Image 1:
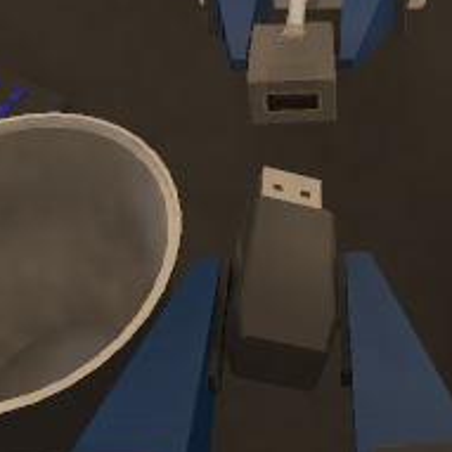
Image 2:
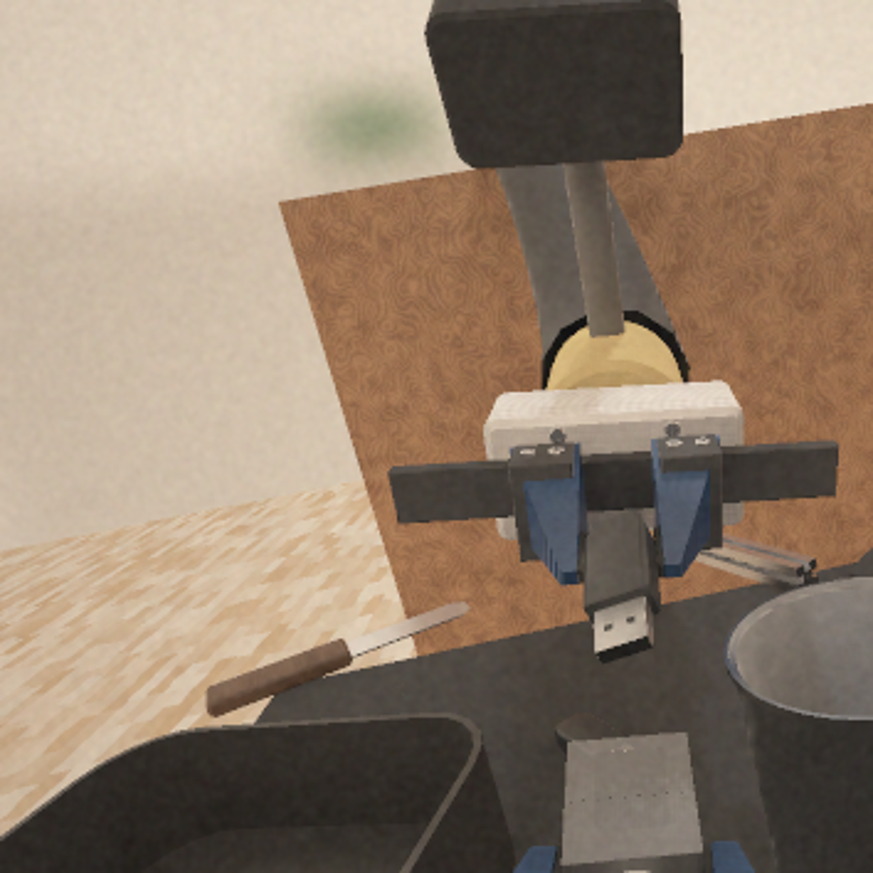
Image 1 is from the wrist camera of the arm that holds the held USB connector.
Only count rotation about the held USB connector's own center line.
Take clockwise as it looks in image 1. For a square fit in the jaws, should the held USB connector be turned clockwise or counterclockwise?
Counterclockwise
